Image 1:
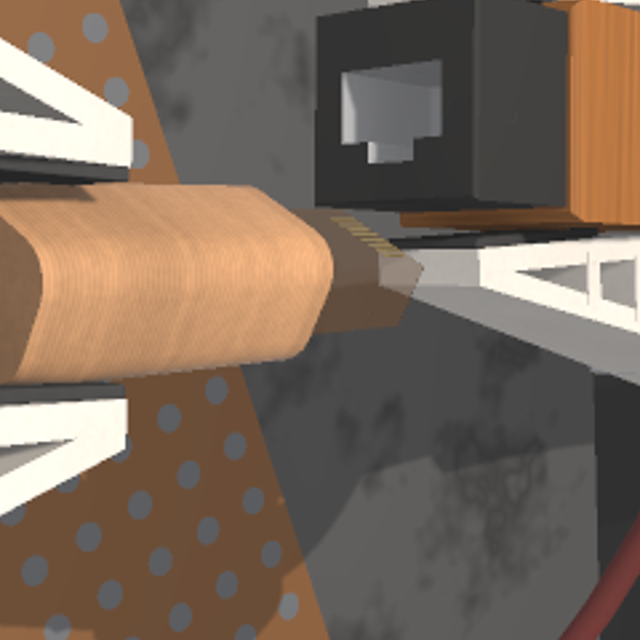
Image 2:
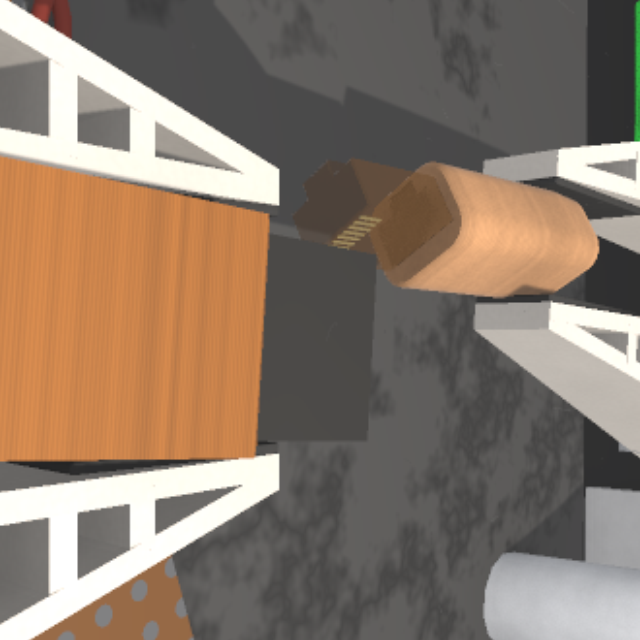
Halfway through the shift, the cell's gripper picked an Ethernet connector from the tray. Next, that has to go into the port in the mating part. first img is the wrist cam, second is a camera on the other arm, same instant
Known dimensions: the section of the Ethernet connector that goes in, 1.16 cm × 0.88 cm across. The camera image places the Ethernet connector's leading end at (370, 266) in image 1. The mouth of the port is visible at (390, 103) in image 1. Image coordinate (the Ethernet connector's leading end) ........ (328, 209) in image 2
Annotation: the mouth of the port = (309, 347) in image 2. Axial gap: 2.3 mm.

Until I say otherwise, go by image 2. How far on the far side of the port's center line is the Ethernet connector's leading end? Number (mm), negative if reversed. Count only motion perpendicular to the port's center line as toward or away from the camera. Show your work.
Image 2: tip at (328, 209), port at (309, 347)
Image 1: tip at (370, 266), port at (390, 103)
Let g be the gap along the axis, d the offset away from image 2's camera, and s the offset downward in image 2
s ≈ -15.9 mm
In image 2 it looks 0.7 mm out along the axis: 0.73 g - 0.68 d - 0.06 s = 0.7
In image 1 it looks -0.8 mm out along the axis: 0.62 g + 0.73 d + 0.27 s = -0.8
Solving: g = 2.3 mm, d = 2.8 mm
Final answer: +2.8
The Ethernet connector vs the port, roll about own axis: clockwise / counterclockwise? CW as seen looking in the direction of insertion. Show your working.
Across its tip, its midline runs from (316, 179) to (340, 241)
Matched to the port, that would run from (329, 172) to (327, 247)
So it's rolled about 30° clockwise
Final answer: clockwise
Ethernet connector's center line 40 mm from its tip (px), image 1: (49, 281)
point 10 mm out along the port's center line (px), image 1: (324, 93)
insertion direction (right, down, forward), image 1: [0.71, 0.00, 0.70]
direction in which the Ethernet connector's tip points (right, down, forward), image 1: [0.71, -0.04, 0.70]
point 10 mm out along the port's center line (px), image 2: (369, 353)
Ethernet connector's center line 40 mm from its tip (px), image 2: (527, 244)
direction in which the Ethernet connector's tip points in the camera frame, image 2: [-0.71, -0.04, -0.70]
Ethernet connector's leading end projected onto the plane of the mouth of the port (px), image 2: (314, 206)
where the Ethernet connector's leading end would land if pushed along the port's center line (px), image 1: (385, 266)
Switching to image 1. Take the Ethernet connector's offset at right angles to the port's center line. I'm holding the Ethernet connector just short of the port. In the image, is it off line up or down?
down
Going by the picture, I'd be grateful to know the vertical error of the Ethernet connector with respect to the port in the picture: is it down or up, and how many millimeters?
Down, 16.2 mm
